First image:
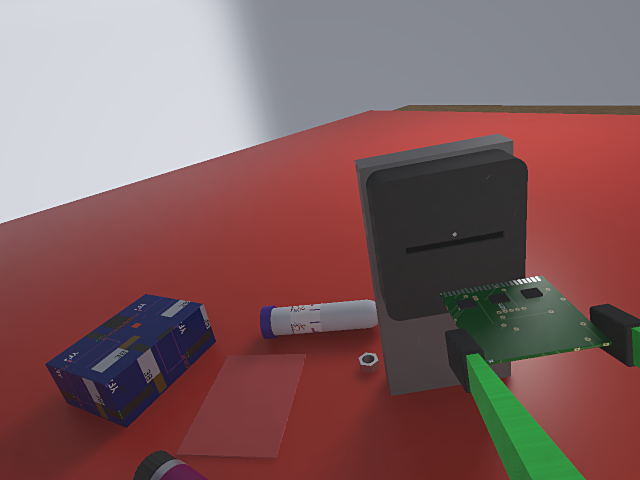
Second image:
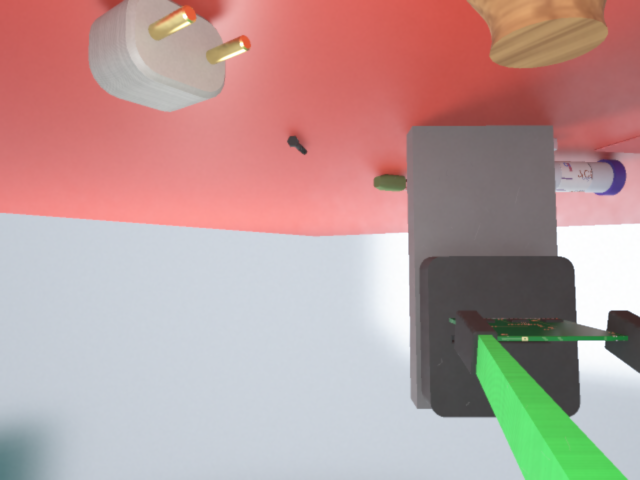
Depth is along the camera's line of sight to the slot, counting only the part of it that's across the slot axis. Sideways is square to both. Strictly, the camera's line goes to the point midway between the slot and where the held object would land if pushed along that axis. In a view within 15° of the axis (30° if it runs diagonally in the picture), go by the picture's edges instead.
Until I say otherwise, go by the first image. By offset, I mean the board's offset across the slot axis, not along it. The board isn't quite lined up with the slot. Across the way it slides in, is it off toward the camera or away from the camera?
away

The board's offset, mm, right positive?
0.8 mm

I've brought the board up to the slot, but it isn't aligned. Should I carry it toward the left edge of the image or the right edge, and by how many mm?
The left edge, 0.8 mm
